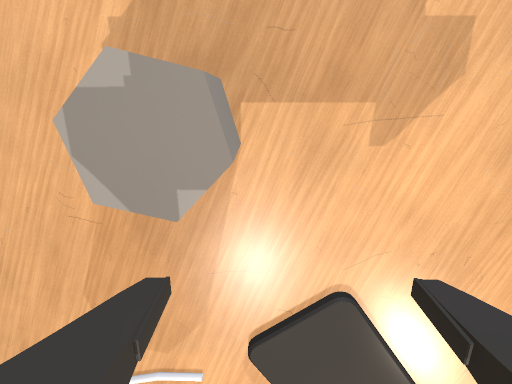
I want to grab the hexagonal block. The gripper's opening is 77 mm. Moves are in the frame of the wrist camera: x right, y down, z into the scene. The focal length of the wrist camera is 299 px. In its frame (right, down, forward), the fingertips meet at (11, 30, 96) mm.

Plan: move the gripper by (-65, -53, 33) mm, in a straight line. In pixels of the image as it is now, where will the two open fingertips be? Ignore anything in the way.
(42, 138) and (220, 139)

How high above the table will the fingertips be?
14 mm

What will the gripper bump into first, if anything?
The hexagonal block
